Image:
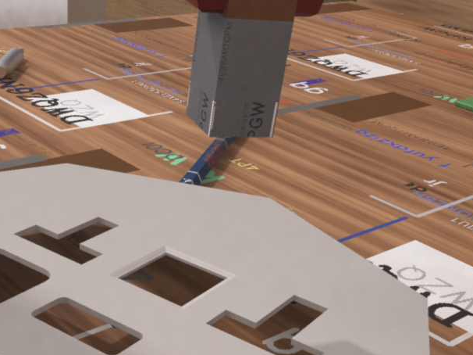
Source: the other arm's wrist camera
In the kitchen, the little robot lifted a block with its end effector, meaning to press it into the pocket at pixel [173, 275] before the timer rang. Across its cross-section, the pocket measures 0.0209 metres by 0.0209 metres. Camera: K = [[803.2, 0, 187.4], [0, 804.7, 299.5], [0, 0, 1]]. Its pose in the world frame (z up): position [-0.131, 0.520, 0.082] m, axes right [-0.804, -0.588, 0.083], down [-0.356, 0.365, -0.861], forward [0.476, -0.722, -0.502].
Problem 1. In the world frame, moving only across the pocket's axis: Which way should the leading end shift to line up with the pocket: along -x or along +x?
+x
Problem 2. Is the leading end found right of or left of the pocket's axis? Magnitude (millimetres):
9.9 mm right
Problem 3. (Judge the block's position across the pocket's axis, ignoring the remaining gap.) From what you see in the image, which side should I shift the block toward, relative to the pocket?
The left
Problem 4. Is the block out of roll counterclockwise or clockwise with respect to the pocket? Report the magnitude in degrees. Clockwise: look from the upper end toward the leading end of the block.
34.0° clockwise
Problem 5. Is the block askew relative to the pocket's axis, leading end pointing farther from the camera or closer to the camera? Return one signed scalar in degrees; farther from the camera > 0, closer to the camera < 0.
-0.4
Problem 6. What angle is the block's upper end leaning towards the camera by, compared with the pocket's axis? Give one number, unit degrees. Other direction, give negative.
-0.4
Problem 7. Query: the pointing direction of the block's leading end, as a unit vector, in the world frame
[0.03, 0.03, -1.00]
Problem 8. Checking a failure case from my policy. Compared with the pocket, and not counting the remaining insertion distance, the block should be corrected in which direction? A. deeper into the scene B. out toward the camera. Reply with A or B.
A
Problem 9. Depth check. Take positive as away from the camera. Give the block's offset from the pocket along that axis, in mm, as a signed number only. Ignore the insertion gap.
-7.0
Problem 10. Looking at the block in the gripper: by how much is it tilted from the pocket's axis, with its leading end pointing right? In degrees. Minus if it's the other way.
-2.2
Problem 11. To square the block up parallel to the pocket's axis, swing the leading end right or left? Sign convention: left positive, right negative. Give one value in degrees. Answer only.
-2.2
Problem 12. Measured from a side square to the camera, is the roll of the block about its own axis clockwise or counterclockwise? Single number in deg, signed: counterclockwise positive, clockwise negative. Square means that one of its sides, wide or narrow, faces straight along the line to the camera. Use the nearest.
25.0
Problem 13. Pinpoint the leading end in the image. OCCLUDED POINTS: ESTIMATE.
[228, 125]
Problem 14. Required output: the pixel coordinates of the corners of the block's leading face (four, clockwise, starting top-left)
[185, 114], [245, 115], [272, 137], [209, 137]
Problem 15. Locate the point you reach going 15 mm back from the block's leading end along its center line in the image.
[238, 59]
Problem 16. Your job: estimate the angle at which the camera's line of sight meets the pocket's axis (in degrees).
61.5
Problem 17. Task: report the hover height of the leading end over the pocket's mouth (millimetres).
44.1
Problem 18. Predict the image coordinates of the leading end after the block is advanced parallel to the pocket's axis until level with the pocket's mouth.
[209, 291]
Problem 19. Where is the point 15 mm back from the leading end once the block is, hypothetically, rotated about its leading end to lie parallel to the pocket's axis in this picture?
[235, 59]
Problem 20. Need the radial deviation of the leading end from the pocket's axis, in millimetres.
12.1
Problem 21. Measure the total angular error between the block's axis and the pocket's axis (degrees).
2.2
